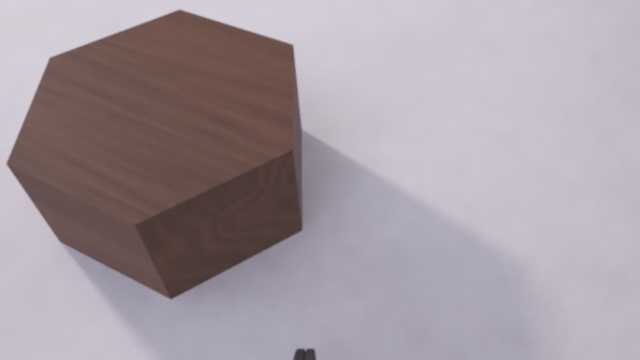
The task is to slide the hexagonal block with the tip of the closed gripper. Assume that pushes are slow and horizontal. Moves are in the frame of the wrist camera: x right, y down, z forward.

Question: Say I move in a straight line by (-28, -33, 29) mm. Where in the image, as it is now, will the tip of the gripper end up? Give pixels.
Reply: (212, 211)

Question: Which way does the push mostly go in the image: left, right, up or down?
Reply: up

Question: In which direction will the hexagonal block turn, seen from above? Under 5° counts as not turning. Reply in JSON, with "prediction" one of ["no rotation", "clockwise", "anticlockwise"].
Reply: {"prediction": "no rotation"}

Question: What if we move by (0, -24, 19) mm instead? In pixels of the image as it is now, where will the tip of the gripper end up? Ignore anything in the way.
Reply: (307, 247)

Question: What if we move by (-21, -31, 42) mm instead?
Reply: (242, 216)

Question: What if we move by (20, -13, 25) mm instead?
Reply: (377, 284)
